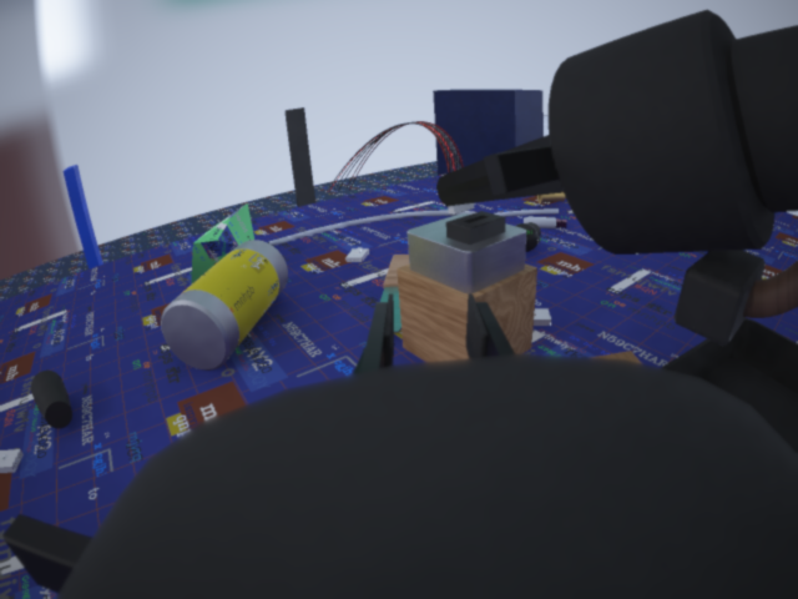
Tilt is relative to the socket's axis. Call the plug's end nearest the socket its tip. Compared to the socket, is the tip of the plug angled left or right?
Right.

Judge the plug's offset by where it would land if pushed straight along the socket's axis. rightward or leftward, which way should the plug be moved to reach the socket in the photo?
rightward

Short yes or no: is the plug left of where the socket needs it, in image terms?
Yes

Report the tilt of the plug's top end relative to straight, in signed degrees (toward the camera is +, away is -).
-6°

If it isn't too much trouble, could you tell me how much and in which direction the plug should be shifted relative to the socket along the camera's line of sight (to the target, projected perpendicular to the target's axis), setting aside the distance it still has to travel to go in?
13.1 mm toward the camera

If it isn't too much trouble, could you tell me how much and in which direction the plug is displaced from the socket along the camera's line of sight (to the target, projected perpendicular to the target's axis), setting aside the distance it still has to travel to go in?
13.1 mm away from the camera

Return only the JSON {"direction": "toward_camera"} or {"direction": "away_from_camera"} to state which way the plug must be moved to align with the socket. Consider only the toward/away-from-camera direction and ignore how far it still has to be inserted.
{"direction": "toward_camera"}
